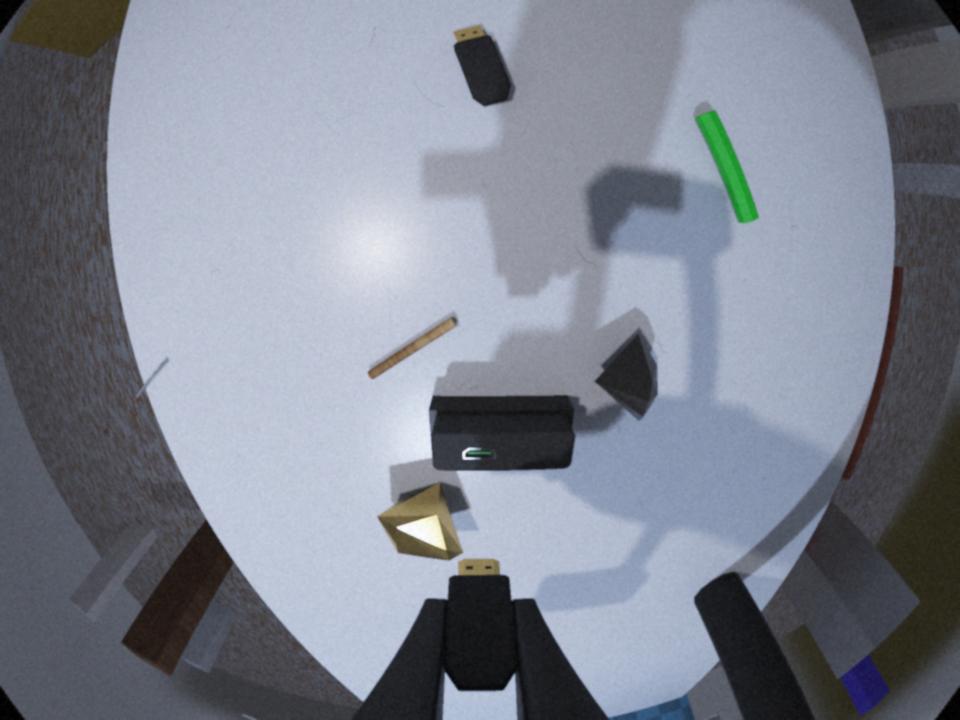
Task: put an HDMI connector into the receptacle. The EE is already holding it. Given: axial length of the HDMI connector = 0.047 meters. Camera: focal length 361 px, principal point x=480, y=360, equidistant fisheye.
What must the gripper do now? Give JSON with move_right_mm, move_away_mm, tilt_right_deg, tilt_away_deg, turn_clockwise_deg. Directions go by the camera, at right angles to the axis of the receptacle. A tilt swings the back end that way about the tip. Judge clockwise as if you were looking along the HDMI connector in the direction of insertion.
{"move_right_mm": 0.3, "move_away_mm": 0.0, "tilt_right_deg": -1, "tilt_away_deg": 0, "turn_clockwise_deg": 0}
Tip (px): x=478, y=561
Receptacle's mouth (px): x=479, y=453
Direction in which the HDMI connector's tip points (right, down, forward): [-0.01, -0.34, 0.94]
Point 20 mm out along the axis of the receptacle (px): x=479, y=479
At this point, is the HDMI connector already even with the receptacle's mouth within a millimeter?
No
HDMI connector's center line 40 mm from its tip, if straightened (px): x=478, y=667
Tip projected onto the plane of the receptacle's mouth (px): x=478, y=454
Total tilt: 1°
